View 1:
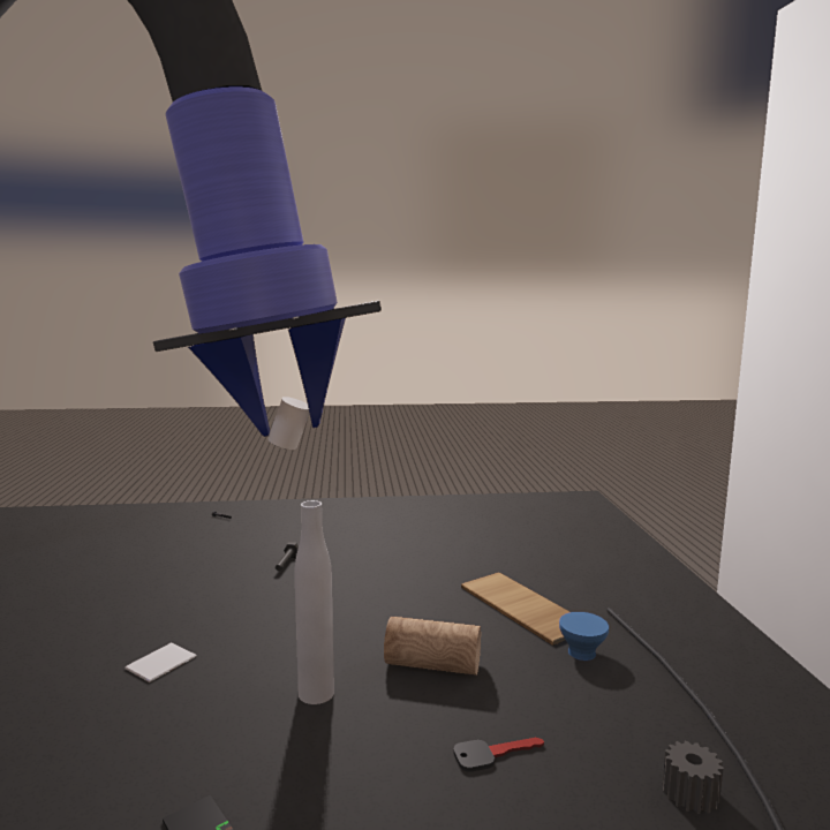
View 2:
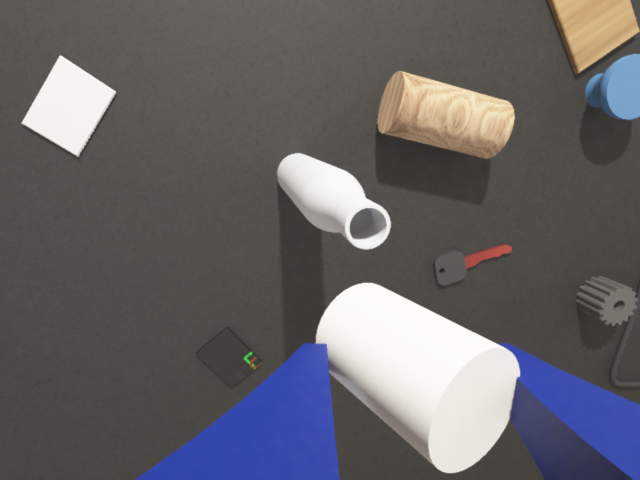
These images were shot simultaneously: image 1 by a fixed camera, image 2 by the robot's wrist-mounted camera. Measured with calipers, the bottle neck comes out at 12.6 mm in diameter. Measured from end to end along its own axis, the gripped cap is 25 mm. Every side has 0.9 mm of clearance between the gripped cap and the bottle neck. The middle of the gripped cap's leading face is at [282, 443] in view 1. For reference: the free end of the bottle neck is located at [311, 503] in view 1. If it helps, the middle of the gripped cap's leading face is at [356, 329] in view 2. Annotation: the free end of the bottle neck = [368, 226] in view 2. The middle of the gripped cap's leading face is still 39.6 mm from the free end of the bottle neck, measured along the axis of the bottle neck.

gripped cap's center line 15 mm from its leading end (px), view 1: [290, 419]
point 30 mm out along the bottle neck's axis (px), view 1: [309, 455]
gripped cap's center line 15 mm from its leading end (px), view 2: [418, 371]
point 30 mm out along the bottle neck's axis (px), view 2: [414, 261]
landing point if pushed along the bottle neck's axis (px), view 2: [314, 261]
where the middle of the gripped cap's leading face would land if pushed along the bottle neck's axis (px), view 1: [284, 508]
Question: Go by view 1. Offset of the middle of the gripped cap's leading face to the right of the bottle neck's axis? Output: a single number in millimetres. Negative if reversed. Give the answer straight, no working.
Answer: -15.6
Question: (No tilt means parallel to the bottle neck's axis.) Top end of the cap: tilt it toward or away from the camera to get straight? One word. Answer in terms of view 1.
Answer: away
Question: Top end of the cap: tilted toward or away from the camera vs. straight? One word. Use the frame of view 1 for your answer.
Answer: toward
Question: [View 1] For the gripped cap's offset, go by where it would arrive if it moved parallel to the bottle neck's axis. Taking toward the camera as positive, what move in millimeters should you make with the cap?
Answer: -6.3 mm
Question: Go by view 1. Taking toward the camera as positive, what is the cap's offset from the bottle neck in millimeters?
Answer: 6.3 mm
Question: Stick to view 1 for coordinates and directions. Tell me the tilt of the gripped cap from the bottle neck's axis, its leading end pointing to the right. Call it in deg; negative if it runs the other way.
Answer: -21
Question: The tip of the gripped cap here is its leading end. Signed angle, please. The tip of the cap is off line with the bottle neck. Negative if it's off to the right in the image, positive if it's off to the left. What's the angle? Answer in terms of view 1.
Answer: 21°
